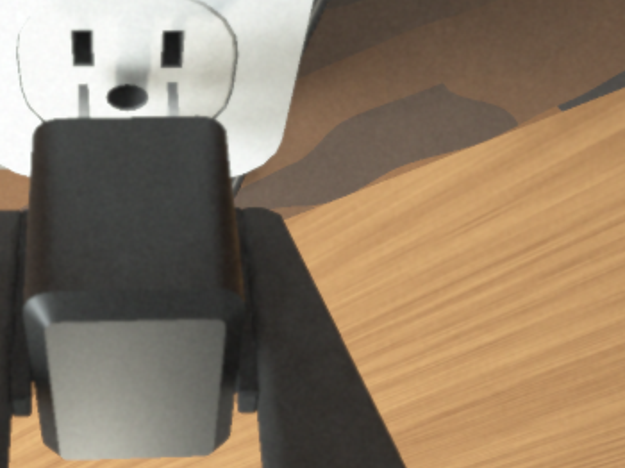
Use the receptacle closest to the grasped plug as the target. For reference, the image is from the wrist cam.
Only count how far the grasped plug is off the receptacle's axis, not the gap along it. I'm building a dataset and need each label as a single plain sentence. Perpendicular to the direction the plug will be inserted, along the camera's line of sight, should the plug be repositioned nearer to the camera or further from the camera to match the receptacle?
It should be repositioned nearer to the camera.
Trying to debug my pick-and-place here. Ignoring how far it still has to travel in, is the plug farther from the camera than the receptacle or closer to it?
Farther
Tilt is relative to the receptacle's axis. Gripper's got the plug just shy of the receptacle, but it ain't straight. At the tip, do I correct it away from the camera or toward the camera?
Toward
